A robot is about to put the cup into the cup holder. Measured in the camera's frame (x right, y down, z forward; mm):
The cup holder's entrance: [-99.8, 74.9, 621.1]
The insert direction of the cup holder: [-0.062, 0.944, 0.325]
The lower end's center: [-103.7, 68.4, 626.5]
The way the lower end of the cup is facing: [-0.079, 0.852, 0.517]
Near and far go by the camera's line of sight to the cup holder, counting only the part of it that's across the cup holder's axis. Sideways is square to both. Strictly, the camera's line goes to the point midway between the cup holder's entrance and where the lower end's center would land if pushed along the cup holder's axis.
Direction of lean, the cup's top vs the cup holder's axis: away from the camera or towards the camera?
towards

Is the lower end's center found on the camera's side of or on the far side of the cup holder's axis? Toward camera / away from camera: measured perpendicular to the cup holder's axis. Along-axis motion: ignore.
far side

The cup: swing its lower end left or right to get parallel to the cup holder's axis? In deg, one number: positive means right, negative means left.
-0.7
